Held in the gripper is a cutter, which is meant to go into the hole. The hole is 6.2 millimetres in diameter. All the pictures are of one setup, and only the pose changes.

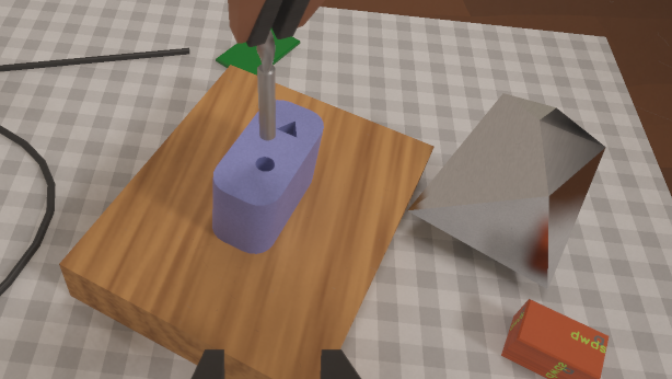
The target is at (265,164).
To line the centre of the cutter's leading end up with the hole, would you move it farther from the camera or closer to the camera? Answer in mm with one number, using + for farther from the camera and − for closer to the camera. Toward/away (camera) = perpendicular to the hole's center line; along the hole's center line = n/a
-0.5
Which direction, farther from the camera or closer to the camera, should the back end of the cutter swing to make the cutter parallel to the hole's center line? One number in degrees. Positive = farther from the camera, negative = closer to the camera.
-1
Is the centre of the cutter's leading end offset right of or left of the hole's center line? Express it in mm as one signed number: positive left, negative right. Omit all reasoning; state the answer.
0.3

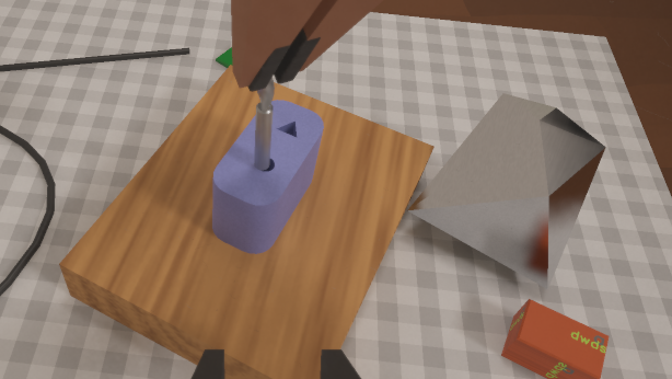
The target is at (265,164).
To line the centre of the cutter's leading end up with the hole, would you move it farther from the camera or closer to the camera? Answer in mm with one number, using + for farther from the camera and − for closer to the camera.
0.8
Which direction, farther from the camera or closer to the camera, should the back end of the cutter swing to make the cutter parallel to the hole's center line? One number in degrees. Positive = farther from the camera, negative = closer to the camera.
1
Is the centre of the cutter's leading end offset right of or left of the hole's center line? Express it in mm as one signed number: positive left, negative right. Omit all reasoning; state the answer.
1.0

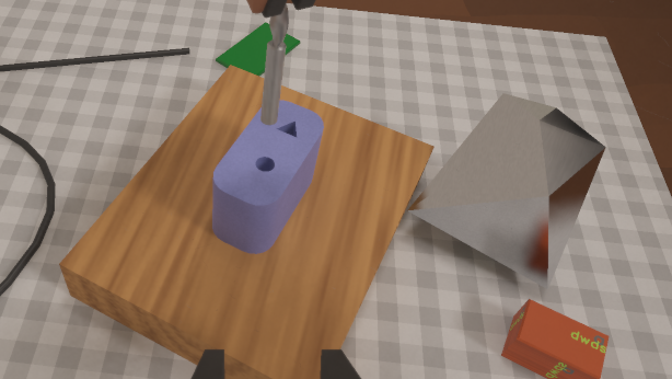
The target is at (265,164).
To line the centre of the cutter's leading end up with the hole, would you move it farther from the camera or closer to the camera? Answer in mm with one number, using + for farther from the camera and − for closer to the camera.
1.2
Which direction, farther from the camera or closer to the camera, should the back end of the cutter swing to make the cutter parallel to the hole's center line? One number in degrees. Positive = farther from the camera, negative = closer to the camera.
-5
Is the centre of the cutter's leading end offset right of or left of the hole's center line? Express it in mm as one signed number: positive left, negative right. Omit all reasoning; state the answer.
0.5

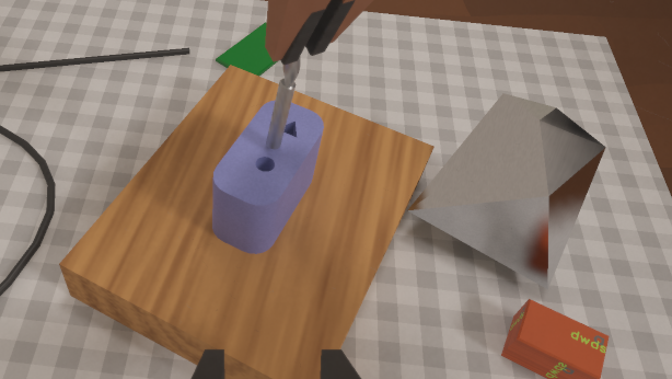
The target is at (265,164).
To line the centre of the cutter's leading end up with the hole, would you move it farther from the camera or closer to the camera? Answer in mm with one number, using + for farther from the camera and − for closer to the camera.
-7.4
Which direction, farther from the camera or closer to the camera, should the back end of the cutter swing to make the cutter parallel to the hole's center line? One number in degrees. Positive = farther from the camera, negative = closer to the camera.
-3
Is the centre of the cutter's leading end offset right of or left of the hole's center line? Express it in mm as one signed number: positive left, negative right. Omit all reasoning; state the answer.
-1.8

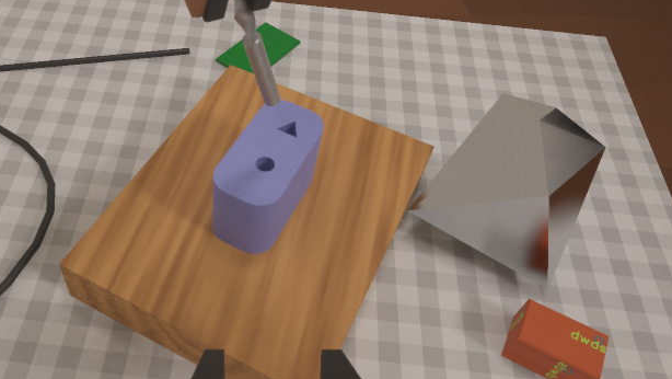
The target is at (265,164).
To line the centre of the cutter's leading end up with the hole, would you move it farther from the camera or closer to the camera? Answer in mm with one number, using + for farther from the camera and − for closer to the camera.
-1.3
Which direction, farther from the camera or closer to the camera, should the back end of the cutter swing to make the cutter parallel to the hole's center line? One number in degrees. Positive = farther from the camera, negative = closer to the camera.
10

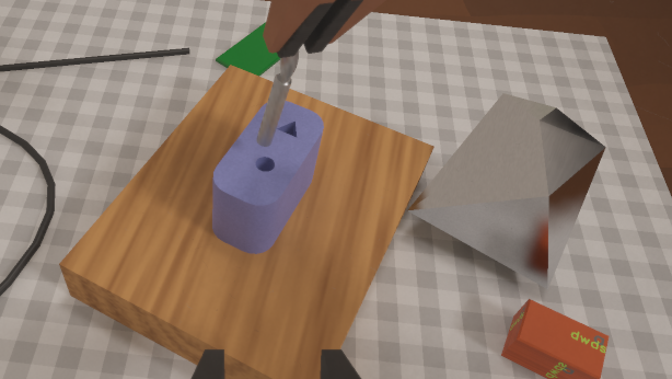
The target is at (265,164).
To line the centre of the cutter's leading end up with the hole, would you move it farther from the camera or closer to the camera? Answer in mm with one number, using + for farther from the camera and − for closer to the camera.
-2.2
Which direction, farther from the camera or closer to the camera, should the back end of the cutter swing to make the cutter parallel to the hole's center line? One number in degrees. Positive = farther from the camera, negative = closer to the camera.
-2
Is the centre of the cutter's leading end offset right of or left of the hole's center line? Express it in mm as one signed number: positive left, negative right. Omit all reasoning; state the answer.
1.2

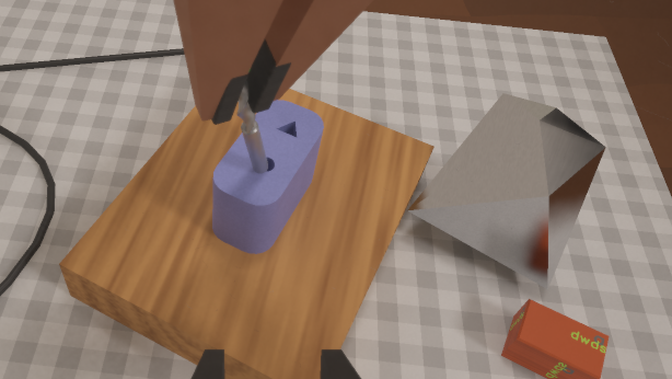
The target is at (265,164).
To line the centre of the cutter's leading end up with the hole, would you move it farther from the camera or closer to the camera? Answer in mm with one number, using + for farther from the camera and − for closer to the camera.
2.2
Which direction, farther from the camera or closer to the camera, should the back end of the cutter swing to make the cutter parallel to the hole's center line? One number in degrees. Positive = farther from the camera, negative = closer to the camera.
15
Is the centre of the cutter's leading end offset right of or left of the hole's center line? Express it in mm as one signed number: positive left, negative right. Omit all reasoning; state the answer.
1.3

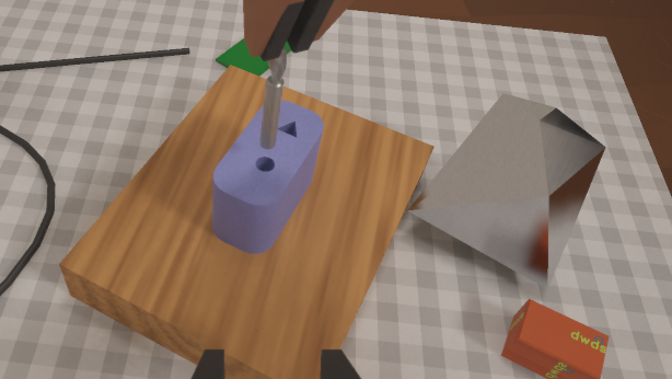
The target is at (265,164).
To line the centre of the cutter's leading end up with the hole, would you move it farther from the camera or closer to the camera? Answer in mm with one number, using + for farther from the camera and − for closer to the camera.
0.0
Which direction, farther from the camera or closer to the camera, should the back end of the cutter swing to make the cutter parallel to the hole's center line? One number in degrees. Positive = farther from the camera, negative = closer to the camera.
0
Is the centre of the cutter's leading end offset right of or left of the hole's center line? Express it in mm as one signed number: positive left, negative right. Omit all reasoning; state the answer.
0.0
